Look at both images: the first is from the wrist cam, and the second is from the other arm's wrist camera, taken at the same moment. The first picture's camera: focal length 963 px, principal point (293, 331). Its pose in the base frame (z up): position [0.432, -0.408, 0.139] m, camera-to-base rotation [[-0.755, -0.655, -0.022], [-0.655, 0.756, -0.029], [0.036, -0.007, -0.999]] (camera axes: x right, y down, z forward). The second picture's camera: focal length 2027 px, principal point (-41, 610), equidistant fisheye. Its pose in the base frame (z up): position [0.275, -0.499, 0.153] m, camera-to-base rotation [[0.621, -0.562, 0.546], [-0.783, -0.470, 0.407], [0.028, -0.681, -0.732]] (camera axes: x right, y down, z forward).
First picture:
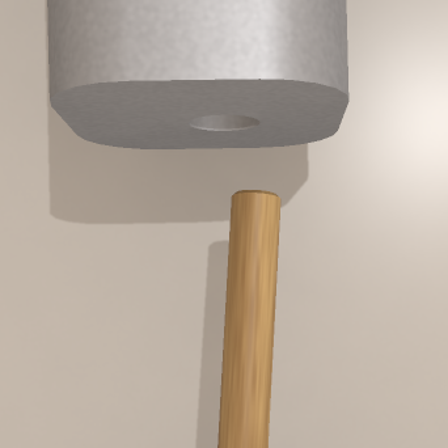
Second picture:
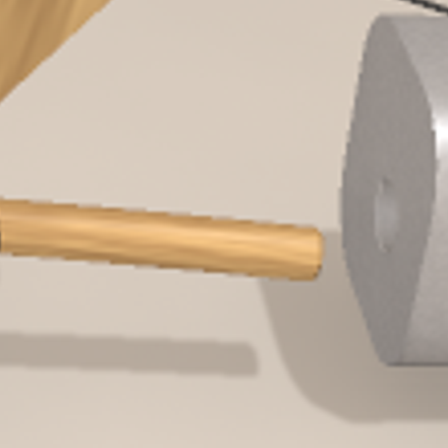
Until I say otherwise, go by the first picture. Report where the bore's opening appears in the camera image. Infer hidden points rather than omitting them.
(224, 123)

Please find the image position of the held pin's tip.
(256, 194)

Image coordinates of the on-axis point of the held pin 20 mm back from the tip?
(247, 353)

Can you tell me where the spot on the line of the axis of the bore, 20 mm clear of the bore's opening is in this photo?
(228, 286)

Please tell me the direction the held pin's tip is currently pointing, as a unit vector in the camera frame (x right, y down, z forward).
[0.05, -1.00, 0.07]

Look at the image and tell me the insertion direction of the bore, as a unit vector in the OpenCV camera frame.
[-0.02, -1.00, 0.01]

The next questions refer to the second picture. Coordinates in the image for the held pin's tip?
(317, 254)

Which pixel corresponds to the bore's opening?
(386, 216)

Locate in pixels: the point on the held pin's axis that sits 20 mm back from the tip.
(141, 238)

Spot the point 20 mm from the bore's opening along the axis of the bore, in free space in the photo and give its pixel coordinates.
(213, 215)

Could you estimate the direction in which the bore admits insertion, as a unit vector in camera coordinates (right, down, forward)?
[1.00, -0.03, 0.07]

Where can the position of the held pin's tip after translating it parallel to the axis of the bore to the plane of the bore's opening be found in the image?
(389, 255)

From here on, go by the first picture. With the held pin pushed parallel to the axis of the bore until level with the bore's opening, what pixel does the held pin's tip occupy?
(254, 127)

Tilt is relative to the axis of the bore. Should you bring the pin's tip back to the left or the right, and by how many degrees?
The left, 4.5°

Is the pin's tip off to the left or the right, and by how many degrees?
The right, 4.5°

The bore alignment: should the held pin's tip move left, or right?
left

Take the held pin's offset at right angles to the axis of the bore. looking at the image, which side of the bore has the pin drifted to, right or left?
right

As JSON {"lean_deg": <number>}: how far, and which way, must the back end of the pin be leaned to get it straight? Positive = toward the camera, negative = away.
{"lean_deg": -3.5}

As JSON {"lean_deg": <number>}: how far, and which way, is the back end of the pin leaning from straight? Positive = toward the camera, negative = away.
{"lean_deg": 3.5}

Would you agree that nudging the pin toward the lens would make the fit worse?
No

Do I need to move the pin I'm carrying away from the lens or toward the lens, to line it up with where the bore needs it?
I need to move it toward the lens.
